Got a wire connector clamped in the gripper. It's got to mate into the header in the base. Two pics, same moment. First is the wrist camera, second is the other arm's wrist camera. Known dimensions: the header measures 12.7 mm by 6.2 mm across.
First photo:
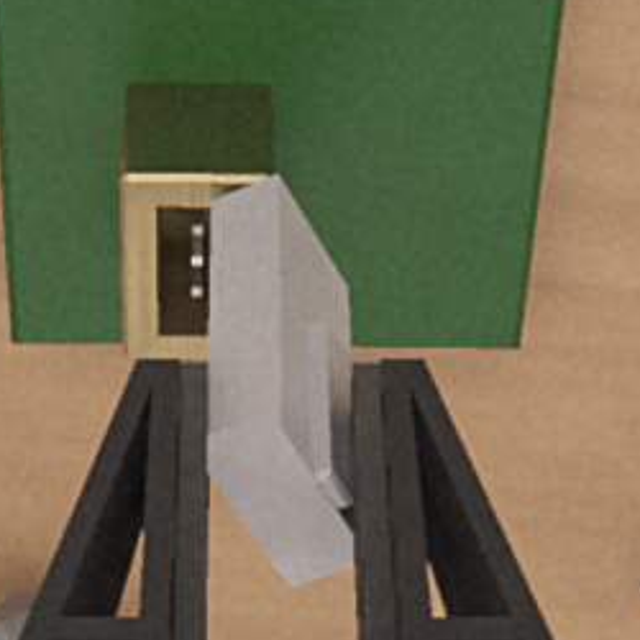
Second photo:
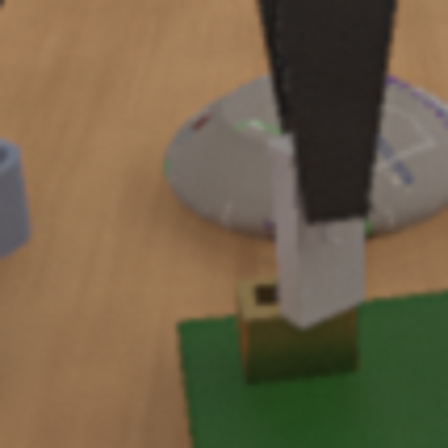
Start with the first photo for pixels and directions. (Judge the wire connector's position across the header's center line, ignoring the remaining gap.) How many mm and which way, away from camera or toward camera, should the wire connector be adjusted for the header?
3.3 mm away from the camera.
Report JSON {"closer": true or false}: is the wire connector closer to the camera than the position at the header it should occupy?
{"closer": true}
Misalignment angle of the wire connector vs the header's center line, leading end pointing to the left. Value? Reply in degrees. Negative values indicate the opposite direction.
0
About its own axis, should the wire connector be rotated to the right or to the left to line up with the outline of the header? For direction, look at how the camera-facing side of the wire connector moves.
right
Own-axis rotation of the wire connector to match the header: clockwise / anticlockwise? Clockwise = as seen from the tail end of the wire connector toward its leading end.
clockwise
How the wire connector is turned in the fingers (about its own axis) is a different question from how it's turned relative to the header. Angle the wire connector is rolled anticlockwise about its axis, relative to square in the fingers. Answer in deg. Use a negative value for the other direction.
27
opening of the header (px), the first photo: [196, 273]
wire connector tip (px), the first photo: [280, 242]
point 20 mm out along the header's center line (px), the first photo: [193, 451]
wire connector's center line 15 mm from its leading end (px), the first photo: [283, 371]
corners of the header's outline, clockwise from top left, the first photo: [155, 206], [238, 207], [236, 337], [157, 336]
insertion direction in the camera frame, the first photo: [0.00, -0.66, 0.75]
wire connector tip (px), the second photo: [322, 308]
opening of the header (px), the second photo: [295, 291]
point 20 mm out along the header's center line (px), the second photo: [289, 177]
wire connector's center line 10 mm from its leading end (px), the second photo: [320, 251]
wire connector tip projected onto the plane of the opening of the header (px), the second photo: [323, 310]
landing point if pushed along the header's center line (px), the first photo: [280, 239]
